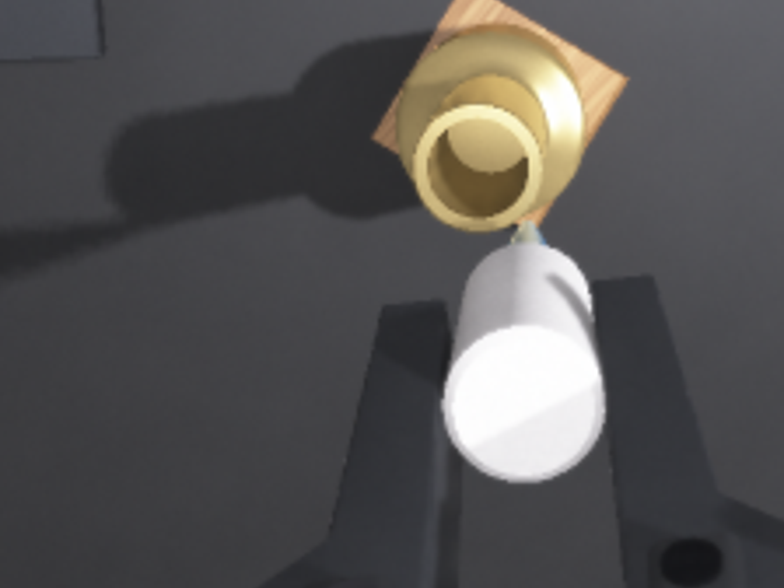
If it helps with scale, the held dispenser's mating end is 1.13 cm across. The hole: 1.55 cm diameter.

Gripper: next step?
Shift the held dispenser 7.5 mm to the left and 8.0 mm toward the top of the picture. Then slide it straight in.
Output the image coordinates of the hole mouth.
[478, 168]
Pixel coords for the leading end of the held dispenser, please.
[527, 227]
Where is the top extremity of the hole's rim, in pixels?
[477, 117]
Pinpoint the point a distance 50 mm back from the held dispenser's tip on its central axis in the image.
[526, 314]
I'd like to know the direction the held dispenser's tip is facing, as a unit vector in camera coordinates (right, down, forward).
[-0.06, -0.18, 0.98]
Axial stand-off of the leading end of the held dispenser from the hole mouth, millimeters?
Hard to tell from nearly end-on: roughly 0 to 21 mm. A look from the side would settle it.
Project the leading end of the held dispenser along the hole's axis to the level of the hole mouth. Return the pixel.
[528, 219]
